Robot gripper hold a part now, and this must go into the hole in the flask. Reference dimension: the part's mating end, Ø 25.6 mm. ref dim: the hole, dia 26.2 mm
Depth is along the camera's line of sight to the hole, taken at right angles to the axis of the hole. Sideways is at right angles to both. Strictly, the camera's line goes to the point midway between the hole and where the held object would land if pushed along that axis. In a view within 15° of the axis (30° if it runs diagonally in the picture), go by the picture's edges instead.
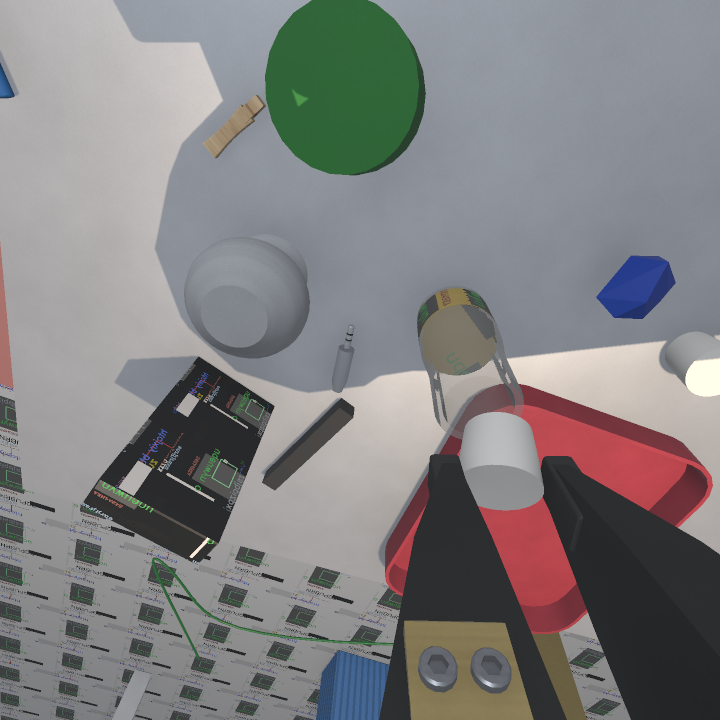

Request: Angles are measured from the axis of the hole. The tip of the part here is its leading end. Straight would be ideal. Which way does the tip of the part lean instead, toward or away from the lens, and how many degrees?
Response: Toward the lens, 12°

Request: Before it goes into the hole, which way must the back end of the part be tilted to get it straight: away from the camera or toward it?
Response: The back end must be tilted 12° toward the camera.

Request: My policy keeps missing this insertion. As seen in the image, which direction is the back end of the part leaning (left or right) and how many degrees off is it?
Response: Left, 13 degrees

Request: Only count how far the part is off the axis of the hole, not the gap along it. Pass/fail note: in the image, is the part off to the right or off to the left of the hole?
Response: Off to the right

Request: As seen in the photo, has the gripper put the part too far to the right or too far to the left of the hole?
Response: It has put it too far to the right.

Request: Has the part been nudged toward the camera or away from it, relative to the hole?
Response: Away from it

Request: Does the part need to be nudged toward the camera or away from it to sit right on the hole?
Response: Toward it

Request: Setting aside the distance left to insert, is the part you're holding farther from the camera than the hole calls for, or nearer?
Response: Farther
